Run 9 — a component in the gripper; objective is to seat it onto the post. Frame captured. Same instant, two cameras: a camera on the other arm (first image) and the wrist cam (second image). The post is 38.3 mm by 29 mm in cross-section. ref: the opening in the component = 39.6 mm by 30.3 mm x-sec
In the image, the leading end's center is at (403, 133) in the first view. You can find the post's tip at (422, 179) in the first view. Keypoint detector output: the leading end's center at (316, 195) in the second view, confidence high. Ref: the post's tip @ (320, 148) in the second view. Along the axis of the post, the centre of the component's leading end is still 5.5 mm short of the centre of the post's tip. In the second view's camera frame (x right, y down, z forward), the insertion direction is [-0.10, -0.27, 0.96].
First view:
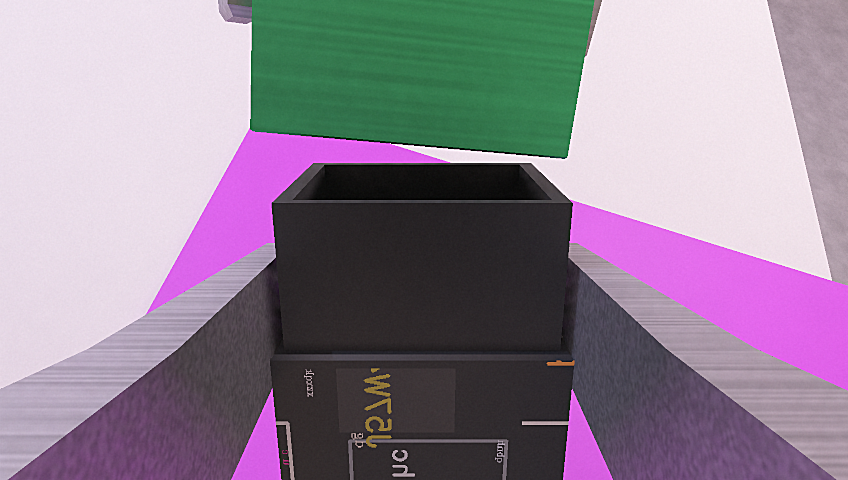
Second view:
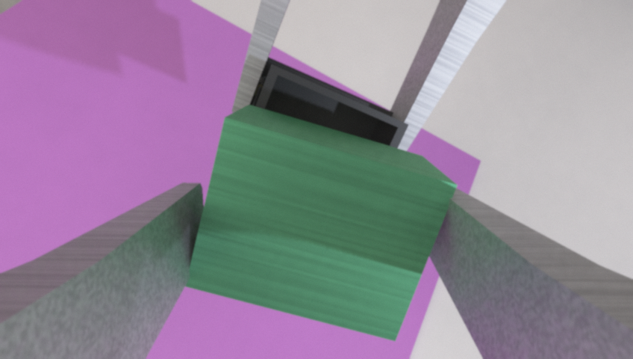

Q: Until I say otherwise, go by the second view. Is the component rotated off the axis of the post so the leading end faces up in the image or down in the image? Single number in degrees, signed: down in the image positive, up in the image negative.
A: 0
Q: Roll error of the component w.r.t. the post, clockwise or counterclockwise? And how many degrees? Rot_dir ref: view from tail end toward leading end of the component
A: 7° counterclockwise
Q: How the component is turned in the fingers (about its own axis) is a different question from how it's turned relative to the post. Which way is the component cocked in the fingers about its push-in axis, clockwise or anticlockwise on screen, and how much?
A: clockwise, 16°
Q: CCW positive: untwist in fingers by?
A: +16°
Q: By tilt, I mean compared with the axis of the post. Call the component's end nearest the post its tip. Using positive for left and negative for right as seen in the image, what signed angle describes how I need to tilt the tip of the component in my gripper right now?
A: 6°
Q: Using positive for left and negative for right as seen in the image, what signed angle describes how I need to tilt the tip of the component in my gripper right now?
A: 6°
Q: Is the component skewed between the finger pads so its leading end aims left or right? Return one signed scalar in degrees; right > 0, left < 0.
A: 0
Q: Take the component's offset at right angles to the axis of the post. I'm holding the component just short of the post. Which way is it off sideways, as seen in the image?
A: Left.
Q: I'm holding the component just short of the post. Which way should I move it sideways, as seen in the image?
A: Right.
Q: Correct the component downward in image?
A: No
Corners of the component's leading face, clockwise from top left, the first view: (250, 131), (280, 114), (504, 134), (567, 159)
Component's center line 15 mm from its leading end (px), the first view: (412, 38)
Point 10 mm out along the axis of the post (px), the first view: (422, 112)
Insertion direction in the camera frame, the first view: [0.00, 0.95, 0.32]
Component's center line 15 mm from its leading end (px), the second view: (316, 216)
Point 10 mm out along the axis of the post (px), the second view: (324, 156)
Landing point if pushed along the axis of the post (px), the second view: (314, 189)
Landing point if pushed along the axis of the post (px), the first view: (404, 166)
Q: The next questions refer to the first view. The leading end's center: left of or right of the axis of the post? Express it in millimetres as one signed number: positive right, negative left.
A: -2.9
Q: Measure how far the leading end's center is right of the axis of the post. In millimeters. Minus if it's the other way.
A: -2.9
